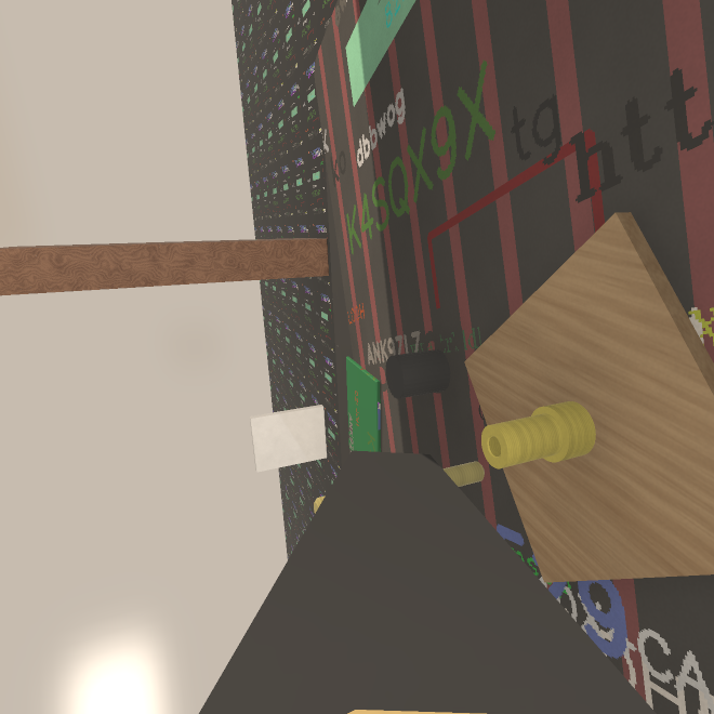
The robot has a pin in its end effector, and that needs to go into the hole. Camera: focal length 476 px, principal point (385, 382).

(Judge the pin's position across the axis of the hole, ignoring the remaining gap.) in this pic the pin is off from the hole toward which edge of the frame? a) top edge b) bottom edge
b
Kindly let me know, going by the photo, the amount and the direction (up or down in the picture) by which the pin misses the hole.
Down, 4.9 mm
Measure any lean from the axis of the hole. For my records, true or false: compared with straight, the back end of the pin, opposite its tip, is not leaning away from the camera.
True
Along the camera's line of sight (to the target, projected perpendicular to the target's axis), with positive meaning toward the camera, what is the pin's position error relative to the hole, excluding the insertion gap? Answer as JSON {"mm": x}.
{"mm": 6.1}
